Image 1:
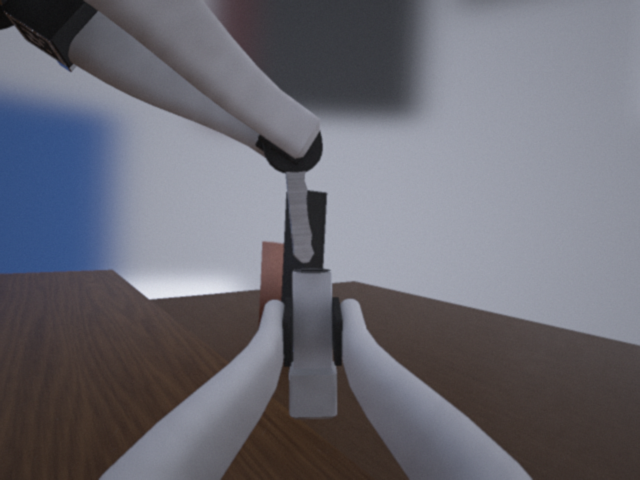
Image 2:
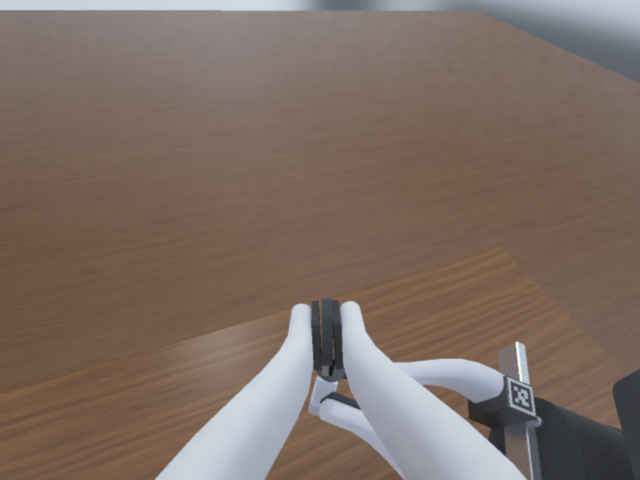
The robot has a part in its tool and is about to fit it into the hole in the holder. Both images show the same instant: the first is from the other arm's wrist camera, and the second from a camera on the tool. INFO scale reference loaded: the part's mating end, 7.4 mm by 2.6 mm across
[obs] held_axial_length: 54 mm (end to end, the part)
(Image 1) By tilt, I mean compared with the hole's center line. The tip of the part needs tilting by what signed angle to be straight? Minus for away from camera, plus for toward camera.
-3.2°
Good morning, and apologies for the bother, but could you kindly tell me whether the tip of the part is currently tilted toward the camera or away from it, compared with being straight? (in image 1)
Toward
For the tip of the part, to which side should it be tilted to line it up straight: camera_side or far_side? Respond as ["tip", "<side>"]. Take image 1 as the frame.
["tip", "far_side"]
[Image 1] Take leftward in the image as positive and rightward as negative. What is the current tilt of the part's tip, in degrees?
-5.3°
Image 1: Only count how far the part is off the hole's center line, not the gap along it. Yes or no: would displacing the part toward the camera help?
Yes
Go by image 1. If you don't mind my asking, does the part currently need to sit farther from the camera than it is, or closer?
closer
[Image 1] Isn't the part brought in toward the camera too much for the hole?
No
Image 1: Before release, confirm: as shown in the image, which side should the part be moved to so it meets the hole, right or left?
Right
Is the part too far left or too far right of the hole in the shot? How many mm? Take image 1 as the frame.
Left, 2.5 mm
